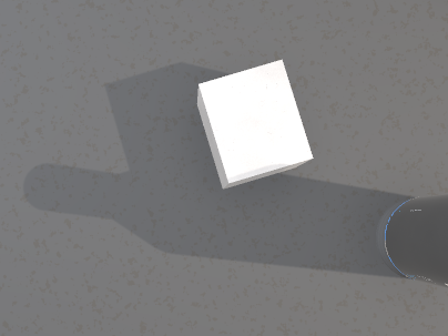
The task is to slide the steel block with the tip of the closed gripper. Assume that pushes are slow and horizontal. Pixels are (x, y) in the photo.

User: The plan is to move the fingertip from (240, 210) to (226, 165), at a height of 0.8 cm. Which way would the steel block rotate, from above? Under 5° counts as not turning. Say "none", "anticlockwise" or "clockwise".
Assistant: clockwise
